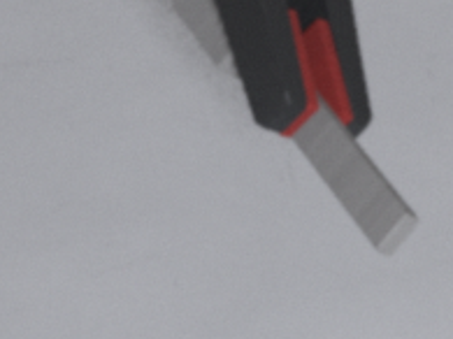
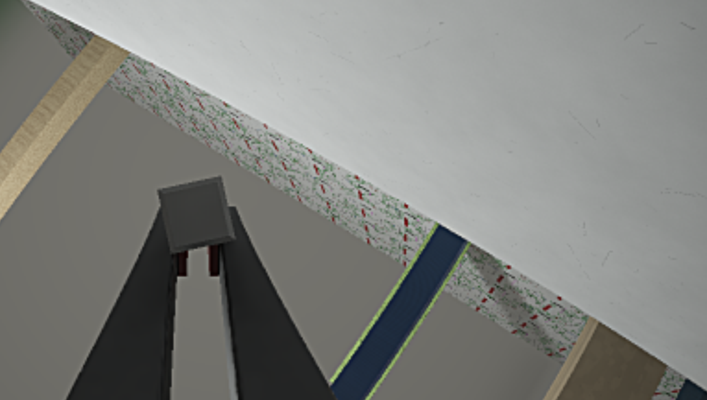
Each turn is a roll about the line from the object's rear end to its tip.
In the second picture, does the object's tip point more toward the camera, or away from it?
away
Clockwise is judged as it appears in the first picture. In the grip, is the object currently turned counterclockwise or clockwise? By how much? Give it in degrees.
clockwise, 12°
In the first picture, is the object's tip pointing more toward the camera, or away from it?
toward
